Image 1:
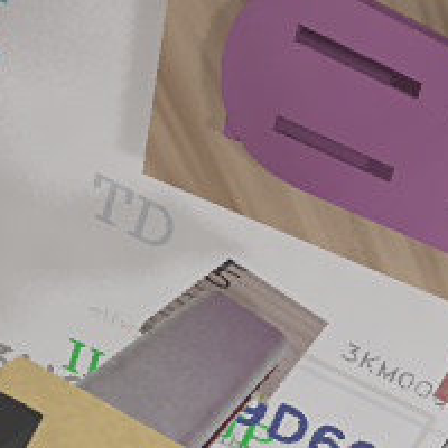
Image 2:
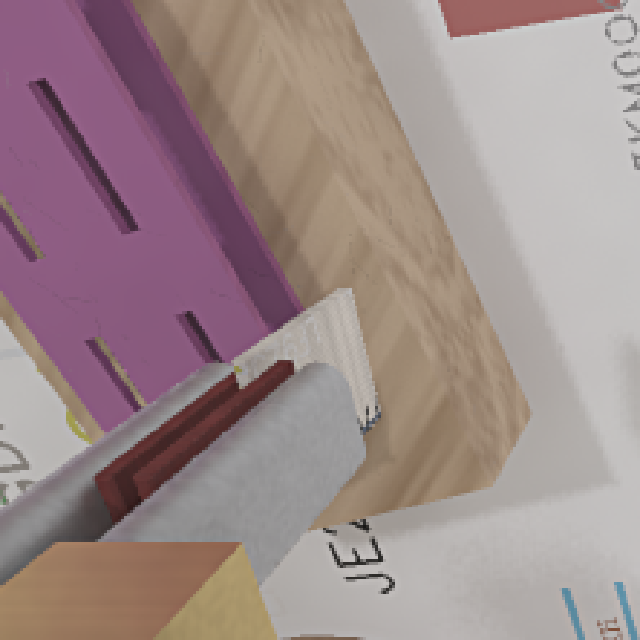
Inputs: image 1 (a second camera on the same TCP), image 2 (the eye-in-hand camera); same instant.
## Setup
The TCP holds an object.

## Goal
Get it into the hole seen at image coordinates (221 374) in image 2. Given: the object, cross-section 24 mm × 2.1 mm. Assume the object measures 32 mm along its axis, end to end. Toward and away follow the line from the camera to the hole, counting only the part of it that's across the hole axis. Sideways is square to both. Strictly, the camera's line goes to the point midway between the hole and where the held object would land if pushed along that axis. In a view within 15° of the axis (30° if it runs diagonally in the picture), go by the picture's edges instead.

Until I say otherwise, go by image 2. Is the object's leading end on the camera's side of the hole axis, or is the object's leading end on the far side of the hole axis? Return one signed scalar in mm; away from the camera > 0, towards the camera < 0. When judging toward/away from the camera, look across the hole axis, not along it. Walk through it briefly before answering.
Image 2: leading end at x=361, y=354, hole at x=221, y=374
Image 1: leading end at x=278, y=294, hole at x=334, y=149
Let g be the gap along the axis, d the offset away from image 2's camera, and s the offset downward in image 2
s ≈ 11.9 mm
In image 2 it looks -18.0 mm out along the axis: 0.65 g + 0.76 d - 0.04 s = -18.0
In image 1 it looks 28.3 mm out along the axis: 0.4 g - 0.5 d + 0.77 s = 28.3
Solving: g = 9.2 mm, d = -30.9 mm
Answer: -30.9
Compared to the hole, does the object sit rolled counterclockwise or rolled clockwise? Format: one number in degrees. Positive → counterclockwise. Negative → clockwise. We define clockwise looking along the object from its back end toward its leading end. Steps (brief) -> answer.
Across its leading end, its midline runs from x=345, y=288 to x=375, y=416
Matched to the hole, that would run from x=327, y=290 to x=392, y=414
So it's rolled about 15° clockwise
Answer: -15
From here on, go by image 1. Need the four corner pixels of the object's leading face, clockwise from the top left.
x=229, y=257, x=329, y=322, x=324, y=328, x=225, y=264
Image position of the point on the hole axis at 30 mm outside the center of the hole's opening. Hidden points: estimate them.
x=274, y=184
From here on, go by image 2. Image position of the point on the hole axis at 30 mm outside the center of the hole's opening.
x=112, y=453
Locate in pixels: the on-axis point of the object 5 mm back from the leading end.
x=348, y=365
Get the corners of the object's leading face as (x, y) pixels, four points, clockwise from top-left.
x=339, y=288, x=351, y=288, x=381, y=416, x=370, y=416
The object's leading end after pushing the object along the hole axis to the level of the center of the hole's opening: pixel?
x=382, y=334
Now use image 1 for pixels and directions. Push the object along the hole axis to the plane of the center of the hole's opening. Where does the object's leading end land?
x=295, y=278
